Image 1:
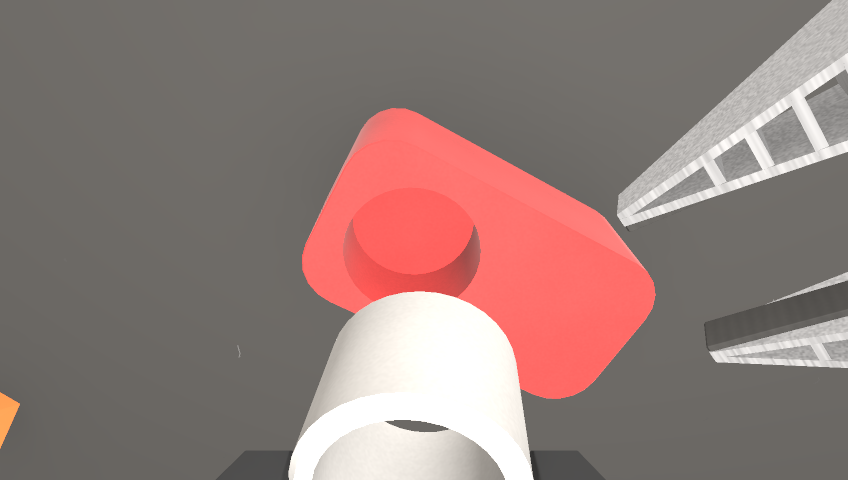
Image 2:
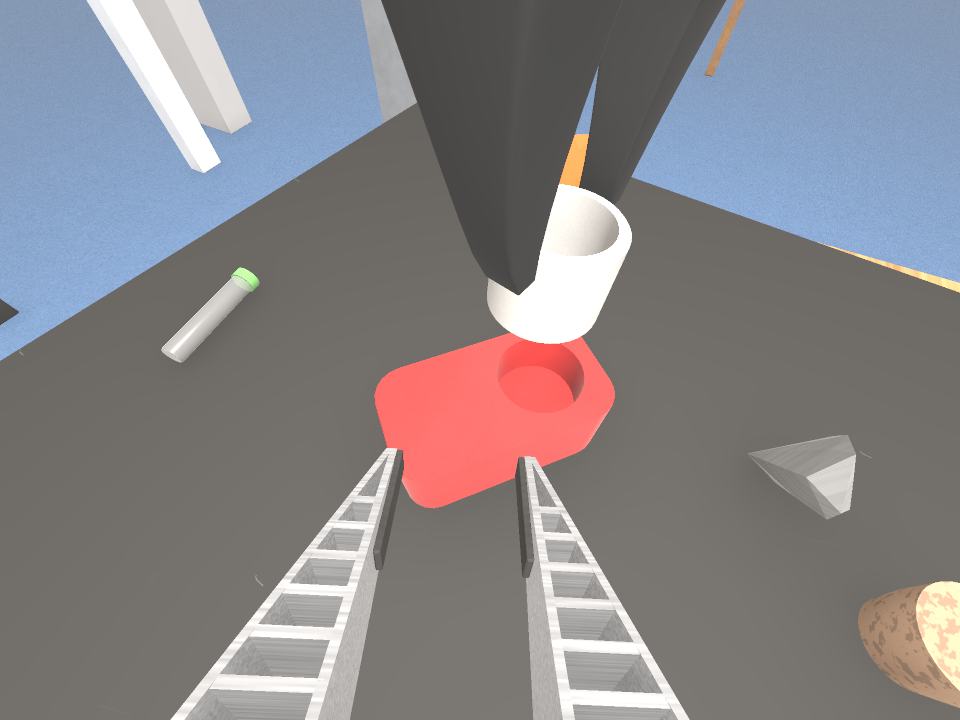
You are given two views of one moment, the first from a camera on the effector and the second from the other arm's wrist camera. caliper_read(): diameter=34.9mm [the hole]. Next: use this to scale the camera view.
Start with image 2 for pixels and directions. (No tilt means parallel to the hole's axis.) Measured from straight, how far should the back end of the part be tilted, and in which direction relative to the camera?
3°, toward the camera
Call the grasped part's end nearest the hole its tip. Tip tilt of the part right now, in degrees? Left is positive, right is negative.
+3°
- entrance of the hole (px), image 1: [411, 253]
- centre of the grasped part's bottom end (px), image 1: [422, 373]
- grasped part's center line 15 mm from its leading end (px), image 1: [416, 430]
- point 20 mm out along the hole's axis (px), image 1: [410, 292]
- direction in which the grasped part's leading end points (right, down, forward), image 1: [0.06, -0.39, 0.92]
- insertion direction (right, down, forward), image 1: [0.00, -0.41, 0.91]
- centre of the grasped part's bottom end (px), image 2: [542, 299]
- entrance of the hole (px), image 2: [540, 373]
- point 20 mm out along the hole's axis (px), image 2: [548, 344]
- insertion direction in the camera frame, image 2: [-0.01, 0.55, 0.83]
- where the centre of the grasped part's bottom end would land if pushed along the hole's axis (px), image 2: [527, 372]
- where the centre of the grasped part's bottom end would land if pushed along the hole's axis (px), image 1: [423, 268]
